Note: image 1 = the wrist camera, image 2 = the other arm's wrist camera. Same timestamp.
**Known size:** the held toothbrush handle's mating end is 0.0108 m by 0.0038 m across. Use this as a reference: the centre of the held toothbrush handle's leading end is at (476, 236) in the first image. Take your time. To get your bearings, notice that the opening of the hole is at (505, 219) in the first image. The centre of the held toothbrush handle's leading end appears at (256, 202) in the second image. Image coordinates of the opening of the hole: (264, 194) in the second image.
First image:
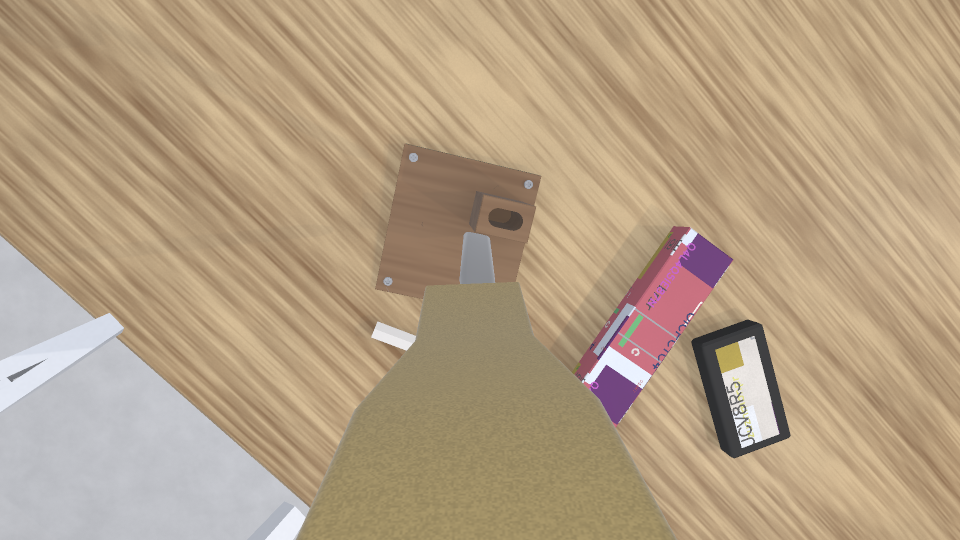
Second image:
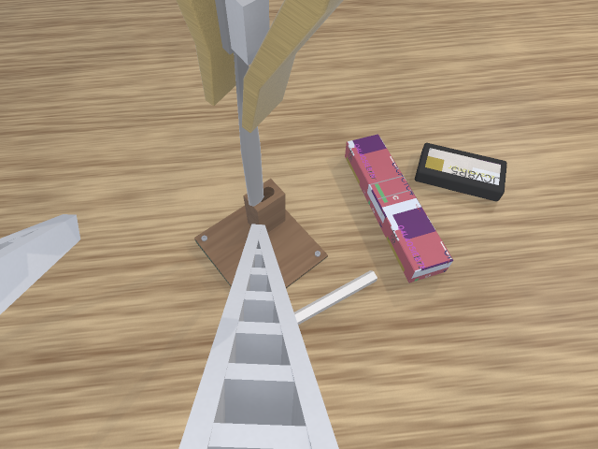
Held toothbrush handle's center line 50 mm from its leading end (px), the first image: (477, 270)
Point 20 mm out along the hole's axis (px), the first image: (512, 224)
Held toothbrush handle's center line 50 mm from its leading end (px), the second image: (252, 160)
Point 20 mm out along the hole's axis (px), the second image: (262, 176)
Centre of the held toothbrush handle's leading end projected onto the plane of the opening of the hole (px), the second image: (257, 212)
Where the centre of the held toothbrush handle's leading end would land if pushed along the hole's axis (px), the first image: (474, 232)

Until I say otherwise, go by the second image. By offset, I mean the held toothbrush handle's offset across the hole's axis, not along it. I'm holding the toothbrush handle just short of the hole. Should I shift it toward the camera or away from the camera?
I should shift it away from the camera.

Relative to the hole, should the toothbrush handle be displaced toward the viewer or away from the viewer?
Away from the viewer

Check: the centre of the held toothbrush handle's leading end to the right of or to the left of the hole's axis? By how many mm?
Left, 5.6 mm

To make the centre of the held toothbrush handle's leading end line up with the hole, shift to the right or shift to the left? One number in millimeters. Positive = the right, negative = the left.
5.6

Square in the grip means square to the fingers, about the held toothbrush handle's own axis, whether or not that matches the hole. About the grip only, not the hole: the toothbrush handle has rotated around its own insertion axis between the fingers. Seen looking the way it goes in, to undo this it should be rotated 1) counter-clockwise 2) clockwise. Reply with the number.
1

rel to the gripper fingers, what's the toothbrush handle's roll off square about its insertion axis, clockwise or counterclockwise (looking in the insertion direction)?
clockwise

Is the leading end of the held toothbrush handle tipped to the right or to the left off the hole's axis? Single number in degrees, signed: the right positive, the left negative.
-1

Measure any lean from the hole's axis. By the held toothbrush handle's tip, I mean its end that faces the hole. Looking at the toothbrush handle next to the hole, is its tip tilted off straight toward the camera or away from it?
Its tip is tilted off away from the camera.

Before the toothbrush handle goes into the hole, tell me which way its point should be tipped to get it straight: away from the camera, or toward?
Toward
